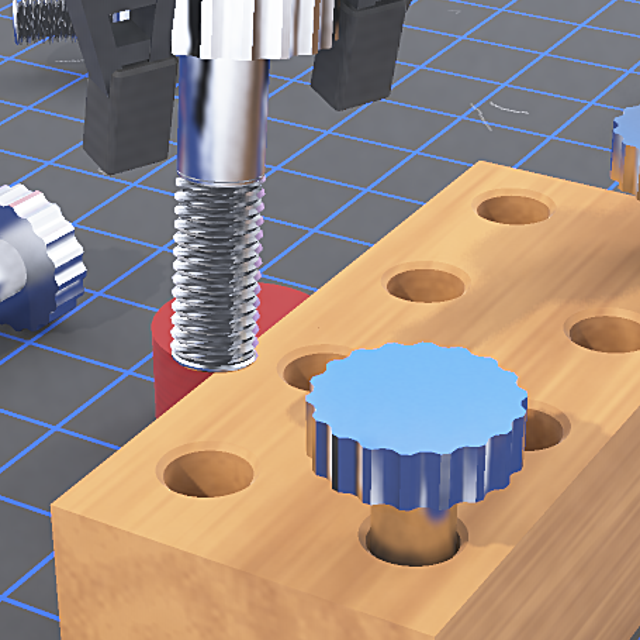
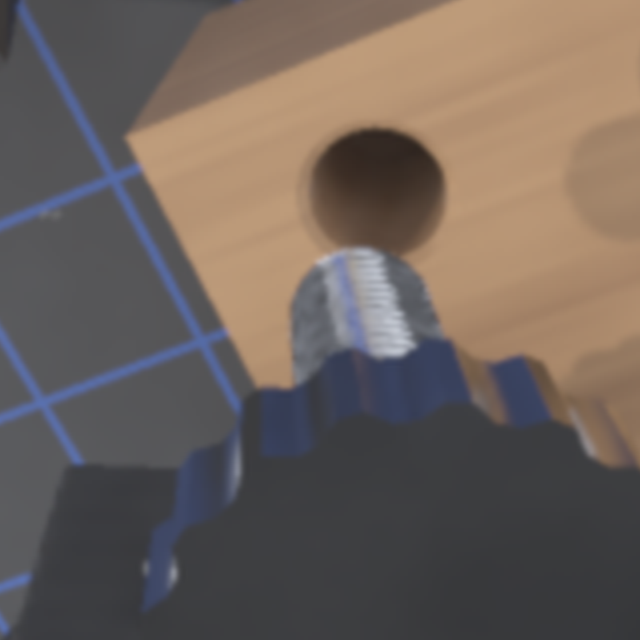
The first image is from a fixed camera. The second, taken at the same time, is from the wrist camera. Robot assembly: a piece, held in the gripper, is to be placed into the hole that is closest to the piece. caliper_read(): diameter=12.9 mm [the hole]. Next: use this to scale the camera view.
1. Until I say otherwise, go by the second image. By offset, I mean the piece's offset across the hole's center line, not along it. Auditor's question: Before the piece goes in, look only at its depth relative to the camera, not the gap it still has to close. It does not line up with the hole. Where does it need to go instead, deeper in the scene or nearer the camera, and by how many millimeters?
Nearer the camera, 2.9 mm

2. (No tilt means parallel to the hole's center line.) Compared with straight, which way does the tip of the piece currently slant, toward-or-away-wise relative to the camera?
Away from the camera

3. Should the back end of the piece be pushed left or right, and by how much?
Left, 7°

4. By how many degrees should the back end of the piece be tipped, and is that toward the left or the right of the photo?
7°, toward the left.

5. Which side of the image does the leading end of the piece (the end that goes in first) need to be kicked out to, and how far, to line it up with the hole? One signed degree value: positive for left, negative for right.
-7°
